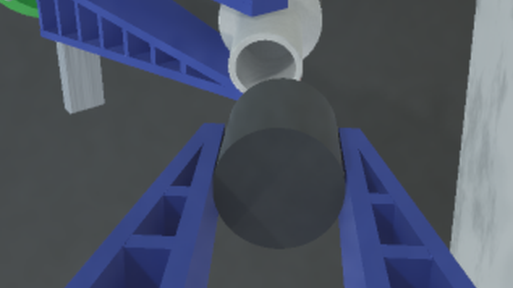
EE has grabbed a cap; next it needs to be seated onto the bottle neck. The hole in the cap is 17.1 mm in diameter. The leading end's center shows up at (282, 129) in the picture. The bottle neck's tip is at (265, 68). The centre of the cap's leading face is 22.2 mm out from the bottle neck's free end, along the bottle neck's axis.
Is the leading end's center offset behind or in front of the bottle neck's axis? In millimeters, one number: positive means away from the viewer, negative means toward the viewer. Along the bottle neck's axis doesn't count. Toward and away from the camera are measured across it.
1.6
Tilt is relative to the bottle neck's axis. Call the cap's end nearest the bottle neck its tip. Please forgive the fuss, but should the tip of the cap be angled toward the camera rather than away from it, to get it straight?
Yes
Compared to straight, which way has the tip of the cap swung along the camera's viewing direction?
Away from the camera
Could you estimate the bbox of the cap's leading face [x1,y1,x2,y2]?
[228, 77, 336, 178]
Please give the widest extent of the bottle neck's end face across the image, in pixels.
74
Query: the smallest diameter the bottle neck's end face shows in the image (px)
67
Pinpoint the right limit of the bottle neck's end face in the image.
(302, 70)
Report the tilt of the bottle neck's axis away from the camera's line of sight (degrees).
25
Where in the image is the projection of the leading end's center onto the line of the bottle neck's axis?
(260, 120)
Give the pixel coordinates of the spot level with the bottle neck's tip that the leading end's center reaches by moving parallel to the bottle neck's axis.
(284, 76)
